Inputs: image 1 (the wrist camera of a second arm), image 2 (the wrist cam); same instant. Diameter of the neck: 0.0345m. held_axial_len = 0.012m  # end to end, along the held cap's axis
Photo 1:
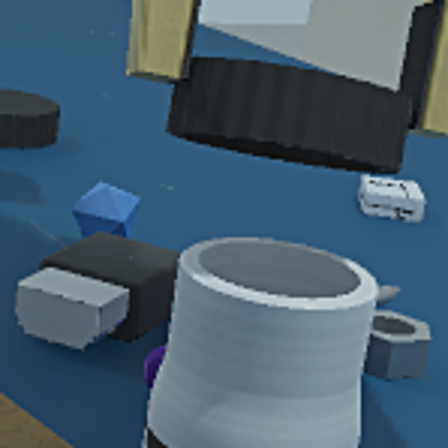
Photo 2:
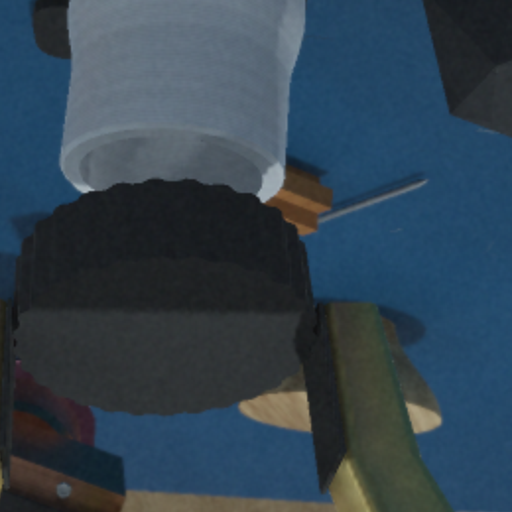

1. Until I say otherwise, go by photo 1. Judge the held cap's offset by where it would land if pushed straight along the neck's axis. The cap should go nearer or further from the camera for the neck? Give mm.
Nearer, 7.7 mm.
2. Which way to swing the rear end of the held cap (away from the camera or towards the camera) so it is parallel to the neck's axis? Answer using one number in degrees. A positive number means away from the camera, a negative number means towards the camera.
-18
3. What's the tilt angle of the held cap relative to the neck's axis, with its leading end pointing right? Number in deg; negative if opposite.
-1
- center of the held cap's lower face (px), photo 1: (282, 152)
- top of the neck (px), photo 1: (279, 268)
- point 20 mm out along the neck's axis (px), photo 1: (298, 155)
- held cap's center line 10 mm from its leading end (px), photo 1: (292, 95)
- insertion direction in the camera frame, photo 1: [-0.12, 0.92, 0.38]
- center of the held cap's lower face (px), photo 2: (159, 271)
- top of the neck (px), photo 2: (169, 177)
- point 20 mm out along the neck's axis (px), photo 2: (158, 300)
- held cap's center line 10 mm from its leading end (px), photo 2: (162, 331)
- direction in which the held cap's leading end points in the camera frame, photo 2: [0.03, -0.81, 0.58]
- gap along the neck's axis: 18.3 mm
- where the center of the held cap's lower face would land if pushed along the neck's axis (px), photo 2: (170, 154)
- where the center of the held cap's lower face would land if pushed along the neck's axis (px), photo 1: (265, 253)
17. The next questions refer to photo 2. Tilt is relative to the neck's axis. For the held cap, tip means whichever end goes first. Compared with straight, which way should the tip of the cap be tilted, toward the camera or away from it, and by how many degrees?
Toward the camera, 16°
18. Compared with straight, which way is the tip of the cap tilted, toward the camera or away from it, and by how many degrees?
Away from the camera, 16°
